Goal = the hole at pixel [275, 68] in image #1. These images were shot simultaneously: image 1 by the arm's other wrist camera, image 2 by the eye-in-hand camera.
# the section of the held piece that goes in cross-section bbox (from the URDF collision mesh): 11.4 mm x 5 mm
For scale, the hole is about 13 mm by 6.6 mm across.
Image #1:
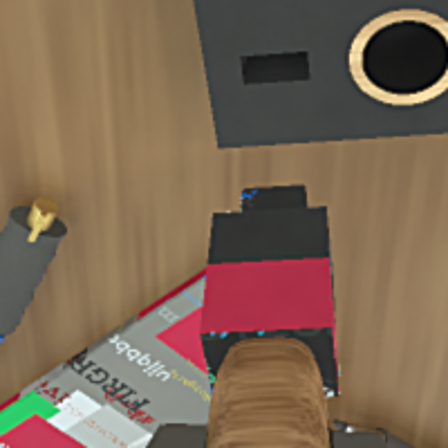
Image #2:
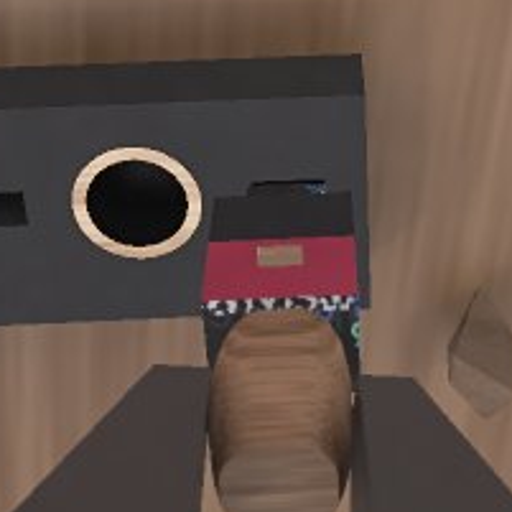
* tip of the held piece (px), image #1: [275, 196]
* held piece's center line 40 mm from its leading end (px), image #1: [270, 383]
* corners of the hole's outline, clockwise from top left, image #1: [239, 56], [307, 51], [310, 79], [243, 84]
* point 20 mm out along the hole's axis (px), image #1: [273, 130]
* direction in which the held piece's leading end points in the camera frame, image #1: [0.04, -0.51, 0.86]
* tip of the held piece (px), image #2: [286, 198]
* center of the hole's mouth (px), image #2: [286, 197]
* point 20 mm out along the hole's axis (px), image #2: [285, 262]
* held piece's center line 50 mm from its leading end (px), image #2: [281, 417]
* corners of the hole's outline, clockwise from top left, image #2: [246, 182], [324, 178], [326, 212], [249, 216]
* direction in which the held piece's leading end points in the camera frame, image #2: [-0.06, -0.47, 0.88]
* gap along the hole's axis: 22.4 mm
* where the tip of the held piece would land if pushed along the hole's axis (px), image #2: [288, 129]
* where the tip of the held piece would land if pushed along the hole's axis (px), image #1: [277, 122]
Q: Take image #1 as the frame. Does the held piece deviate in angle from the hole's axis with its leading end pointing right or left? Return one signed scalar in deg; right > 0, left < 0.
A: 0
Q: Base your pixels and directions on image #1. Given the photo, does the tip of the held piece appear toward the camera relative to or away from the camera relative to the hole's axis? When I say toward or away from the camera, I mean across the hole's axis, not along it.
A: away
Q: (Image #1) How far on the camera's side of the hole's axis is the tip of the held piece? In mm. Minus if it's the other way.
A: -12.8
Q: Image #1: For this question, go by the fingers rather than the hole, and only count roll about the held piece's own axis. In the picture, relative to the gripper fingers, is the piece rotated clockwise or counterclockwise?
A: It's rotated counterclockwise.
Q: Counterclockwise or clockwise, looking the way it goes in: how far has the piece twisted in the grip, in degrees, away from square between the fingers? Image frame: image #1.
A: counterclockwise, 7 degrees
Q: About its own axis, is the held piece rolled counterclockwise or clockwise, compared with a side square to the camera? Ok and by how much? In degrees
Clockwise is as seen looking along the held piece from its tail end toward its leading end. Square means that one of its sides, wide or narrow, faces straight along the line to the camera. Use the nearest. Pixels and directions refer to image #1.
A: counterclockwise, 7 deg
